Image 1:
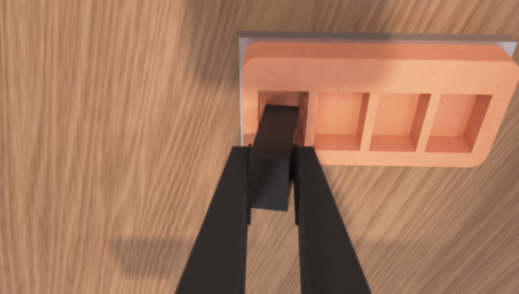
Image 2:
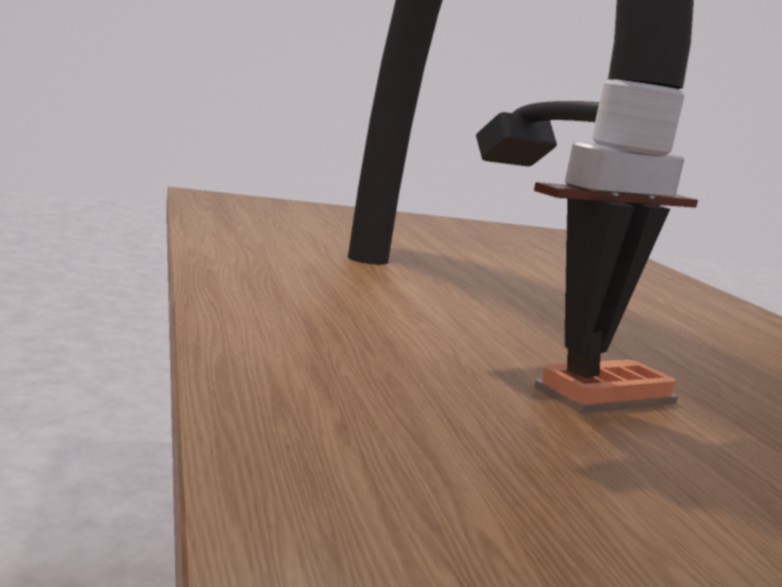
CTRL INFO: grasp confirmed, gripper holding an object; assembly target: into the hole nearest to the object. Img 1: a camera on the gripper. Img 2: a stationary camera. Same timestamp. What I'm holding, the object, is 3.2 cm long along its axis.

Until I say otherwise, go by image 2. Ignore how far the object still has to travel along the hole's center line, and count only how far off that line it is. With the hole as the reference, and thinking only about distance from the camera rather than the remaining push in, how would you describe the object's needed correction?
Further from the camera
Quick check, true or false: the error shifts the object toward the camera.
True
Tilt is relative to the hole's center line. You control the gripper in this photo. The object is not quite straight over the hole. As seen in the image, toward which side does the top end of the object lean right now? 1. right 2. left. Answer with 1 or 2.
2
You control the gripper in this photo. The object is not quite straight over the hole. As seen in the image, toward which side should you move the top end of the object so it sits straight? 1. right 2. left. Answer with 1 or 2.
1
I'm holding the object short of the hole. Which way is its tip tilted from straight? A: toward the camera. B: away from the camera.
B
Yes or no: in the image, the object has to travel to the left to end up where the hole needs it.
Yes
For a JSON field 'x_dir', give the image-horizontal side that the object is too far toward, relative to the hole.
right
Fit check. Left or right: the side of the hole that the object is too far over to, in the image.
Right
